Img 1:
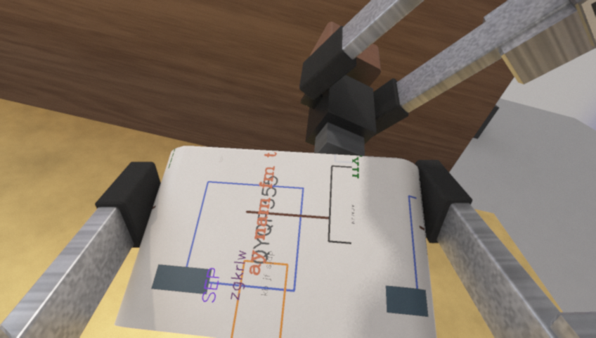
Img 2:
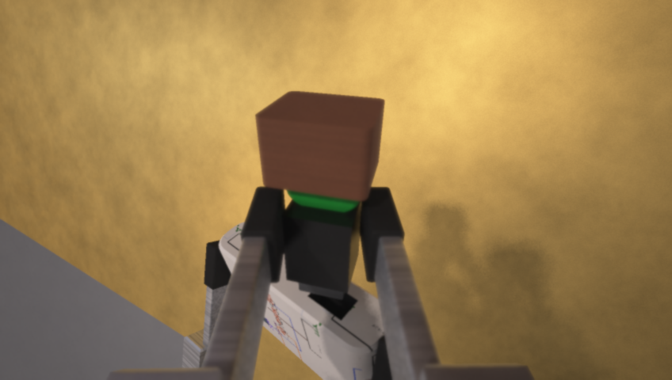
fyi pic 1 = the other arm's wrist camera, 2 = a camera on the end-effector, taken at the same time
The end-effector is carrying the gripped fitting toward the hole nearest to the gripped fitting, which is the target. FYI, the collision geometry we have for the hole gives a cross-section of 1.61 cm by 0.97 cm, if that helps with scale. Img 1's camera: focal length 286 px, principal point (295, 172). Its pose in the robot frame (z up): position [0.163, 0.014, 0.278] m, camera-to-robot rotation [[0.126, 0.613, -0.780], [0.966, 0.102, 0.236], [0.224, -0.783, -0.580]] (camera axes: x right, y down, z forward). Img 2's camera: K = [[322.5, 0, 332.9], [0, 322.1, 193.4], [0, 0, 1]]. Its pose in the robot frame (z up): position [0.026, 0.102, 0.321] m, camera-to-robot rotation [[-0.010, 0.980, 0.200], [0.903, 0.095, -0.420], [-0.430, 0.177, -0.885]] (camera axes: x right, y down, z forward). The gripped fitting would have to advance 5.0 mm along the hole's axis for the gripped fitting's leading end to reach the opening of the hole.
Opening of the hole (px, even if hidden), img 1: (347, 169)
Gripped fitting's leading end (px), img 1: (339, 156)
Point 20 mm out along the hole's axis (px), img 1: (348, 123)
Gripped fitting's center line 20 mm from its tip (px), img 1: (340, 118)
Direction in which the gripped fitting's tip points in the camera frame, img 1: [-0.11, 0.80, -0.58]
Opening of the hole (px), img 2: (332, 298)
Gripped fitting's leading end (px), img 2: (324, 285)
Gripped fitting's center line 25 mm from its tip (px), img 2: (324, 230)
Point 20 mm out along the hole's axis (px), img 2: (326, 263)
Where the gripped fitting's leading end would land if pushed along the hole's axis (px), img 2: (325, 293)
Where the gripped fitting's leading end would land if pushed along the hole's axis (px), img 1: (338, 168)
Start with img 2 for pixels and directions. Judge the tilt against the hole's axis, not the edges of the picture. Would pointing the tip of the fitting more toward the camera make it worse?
Yes
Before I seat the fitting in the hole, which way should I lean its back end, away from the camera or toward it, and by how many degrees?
Toward the camera, by 5.8 degrees.
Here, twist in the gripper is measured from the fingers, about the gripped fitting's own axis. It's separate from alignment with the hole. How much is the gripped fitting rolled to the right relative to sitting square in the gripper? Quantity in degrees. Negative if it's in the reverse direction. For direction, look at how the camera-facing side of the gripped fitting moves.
-15.9
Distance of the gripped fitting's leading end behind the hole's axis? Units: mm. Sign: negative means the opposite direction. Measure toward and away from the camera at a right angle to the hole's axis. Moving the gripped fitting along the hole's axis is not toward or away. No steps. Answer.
2
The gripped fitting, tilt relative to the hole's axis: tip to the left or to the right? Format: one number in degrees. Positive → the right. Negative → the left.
-7.7
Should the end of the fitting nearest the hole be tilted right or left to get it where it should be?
right
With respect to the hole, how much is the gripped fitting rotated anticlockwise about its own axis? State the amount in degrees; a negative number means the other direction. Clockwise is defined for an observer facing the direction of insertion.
26.0
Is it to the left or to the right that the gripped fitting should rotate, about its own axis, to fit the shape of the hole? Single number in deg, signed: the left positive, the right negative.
26.0
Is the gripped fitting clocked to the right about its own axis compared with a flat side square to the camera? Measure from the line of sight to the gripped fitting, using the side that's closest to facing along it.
No
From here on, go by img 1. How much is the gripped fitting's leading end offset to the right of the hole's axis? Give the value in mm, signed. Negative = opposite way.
-3
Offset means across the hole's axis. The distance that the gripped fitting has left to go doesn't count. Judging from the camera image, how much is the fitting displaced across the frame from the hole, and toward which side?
3 mm toward the left
